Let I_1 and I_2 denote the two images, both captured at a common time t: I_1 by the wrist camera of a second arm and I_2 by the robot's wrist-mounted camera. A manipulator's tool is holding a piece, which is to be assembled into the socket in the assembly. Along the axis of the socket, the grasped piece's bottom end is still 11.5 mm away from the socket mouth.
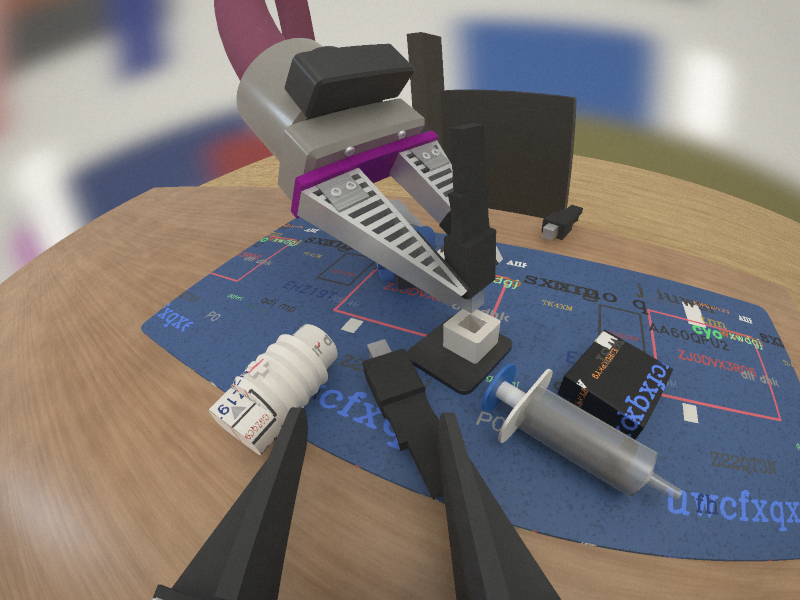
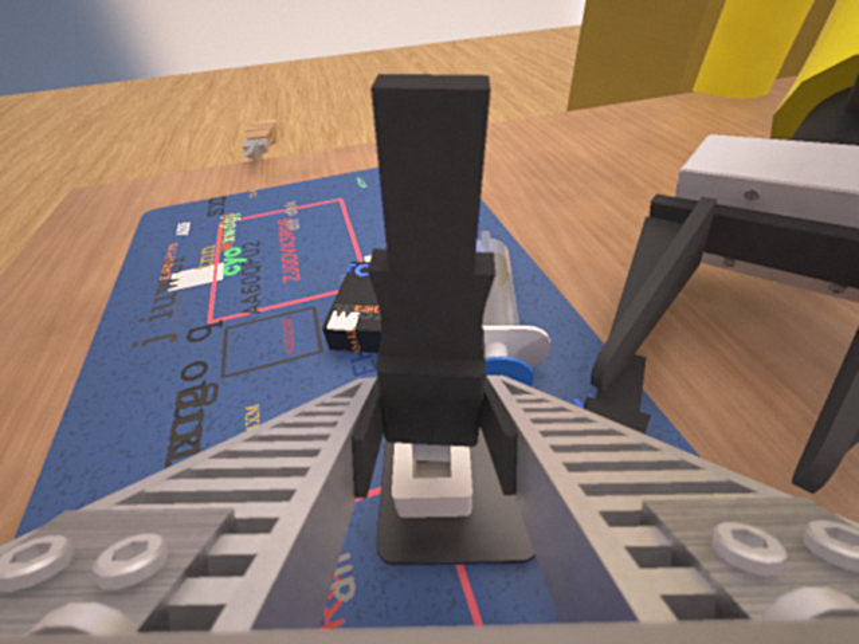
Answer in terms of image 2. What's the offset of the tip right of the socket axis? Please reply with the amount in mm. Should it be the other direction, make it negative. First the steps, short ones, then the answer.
Tip at (432, 444), socket at (431, 459)
Gap along the axis ≈ 11.5 mm
Pushed straight in, it lands at (434, 464)
Its miss has a component of 2.2 px right
Scale that way ≈ 3.44 px/mm
Offset = 2.2 / 3.44 = 0.6 mm
Answer: 0.6

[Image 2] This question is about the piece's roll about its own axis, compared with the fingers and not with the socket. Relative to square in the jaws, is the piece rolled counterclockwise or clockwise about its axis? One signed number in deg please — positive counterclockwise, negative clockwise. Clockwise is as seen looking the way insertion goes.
-4

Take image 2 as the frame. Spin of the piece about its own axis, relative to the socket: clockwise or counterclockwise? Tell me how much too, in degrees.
4 degrees clockwise

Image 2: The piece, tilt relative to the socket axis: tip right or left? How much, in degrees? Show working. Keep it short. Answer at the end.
Tip at (432, 444)
50 mm back along its center line: (432, 306)
If it were straight, that would be at (417, 307)
The difference has a component of 14.6 px right
At about 5.57 px/mm, that's 14.6 / 5.57 = 2.6 mm
Its rear end leans asin(2.6 / 50) = 3° that way, so its tip points left
Answer: 3 degrees left

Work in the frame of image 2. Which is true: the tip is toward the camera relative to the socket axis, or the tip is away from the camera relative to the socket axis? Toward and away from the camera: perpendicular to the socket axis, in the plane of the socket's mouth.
Toward

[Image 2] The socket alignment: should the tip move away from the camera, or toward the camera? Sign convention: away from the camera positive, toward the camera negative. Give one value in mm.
1.6
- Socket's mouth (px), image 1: (472, 323)
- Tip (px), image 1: (470, 304)
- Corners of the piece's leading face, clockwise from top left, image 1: (456, 305), (468, 296), (483, 304), (471, 313)
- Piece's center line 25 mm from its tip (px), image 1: (470, 261)
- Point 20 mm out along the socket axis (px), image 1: (474, 291)
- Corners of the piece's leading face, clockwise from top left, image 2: (416, 428), (450, 430), (449, 461), (413, 459)
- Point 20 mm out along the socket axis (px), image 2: (427, 422)
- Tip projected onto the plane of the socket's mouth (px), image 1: (469, 322)

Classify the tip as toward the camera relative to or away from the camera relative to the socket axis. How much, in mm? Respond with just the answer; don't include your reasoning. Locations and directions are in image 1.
0.1 mm away

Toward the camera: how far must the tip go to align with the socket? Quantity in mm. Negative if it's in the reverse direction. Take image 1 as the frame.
0.1
